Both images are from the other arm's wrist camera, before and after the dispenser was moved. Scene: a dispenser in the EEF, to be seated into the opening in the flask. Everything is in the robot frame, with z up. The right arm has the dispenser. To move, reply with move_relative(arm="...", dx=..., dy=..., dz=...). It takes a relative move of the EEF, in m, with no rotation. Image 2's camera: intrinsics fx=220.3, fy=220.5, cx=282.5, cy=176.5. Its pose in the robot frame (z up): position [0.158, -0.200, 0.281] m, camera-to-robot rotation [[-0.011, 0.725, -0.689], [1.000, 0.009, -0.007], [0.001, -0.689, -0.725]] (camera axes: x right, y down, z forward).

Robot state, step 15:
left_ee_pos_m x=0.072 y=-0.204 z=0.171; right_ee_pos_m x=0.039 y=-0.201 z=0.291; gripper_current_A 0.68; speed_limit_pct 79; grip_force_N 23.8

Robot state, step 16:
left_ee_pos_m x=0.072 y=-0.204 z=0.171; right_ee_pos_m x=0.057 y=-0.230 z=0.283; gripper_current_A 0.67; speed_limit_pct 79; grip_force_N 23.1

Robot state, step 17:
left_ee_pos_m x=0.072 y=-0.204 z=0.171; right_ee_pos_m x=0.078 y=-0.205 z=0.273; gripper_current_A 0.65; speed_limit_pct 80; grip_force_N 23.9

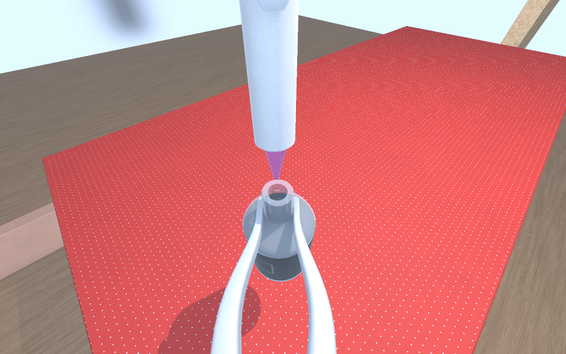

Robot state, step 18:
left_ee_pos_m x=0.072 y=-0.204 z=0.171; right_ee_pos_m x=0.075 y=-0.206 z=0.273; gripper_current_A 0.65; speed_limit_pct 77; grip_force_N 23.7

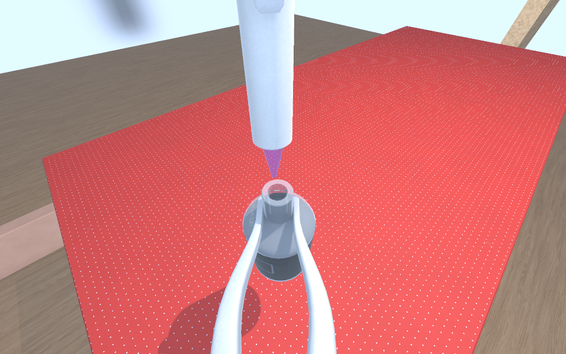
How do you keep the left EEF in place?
move_relative(arm="left", dx=0.000, dy=0.000, dz=0.000)
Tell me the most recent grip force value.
23.7 N
